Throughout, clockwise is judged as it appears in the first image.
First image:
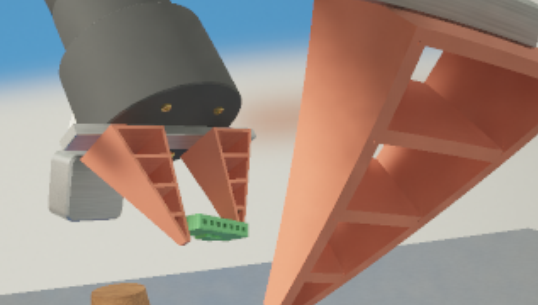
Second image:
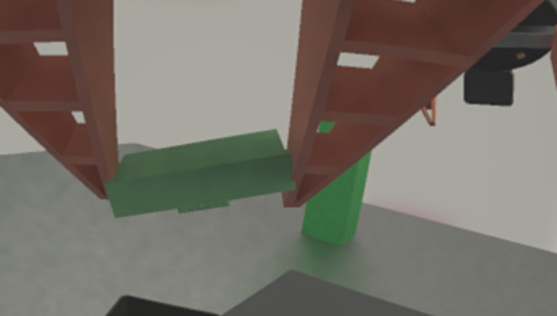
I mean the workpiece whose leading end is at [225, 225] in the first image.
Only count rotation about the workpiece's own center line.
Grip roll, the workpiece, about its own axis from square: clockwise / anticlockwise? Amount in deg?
Clockwise, 13°
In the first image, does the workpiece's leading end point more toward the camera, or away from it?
Toward
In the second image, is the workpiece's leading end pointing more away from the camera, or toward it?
Away
